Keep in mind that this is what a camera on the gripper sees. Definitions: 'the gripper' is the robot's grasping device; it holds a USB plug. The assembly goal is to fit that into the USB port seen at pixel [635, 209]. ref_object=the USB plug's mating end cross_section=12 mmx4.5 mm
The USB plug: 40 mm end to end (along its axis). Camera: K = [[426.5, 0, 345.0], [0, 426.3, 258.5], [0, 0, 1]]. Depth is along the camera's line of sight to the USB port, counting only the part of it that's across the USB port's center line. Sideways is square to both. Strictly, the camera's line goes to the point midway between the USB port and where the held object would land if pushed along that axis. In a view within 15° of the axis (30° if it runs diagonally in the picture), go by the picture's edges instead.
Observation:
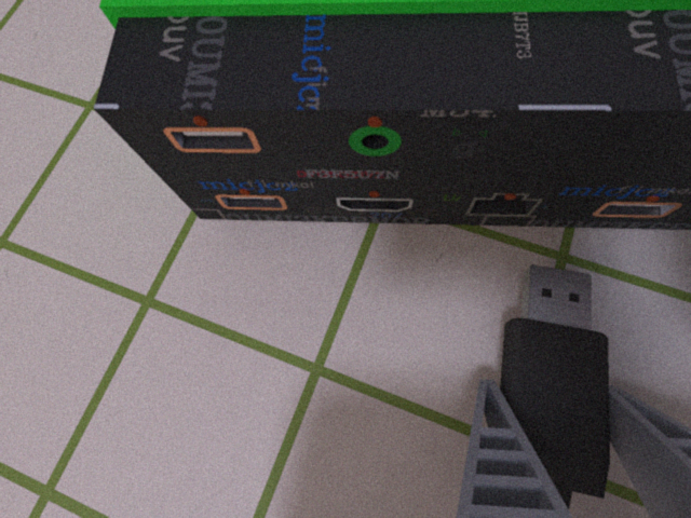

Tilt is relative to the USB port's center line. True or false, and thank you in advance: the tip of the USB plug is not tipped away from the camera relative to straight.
False
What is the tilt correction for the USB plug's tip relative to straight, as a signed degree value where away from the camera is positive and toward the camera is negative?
-8°
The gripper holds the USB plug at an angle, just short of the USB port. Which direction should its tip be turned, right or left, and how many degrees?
Left, 6 degrees
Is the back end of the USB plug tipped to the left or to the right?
left
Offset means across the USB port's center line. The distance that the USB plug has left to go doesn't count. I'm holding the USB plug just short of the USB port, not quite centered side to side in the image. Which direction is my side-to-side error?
Leftward.
